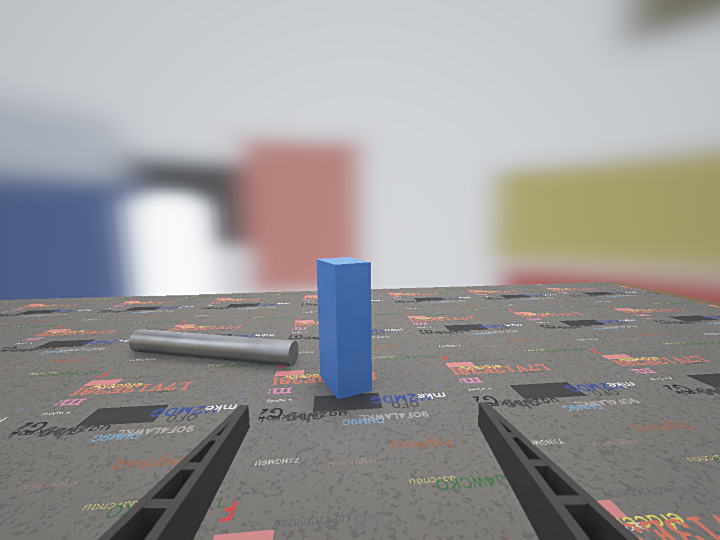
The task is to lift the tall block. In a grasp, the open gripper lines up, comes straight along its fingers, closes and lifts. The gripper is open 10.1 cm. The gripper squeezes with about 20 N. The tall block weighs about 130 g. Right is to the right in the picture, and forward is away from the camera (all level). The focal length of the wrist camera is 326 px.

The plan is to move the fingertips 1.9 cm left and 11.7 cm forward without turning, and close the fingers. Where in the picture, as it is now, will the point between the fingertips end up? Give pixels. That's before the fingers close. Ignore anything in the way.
[338, 330]

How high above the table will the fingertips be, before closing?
5.3 cm

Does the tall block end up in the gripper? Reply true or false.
false

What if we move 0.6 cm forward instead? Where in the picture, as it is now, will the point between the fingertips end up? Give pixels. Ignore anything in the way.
[363, 406]

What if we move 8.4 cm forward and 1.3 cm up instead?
[362, 327]

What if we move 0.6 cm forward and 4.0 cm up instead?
[362, 324]

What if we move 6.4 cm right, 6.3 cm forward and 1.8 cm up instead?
[464, 328]
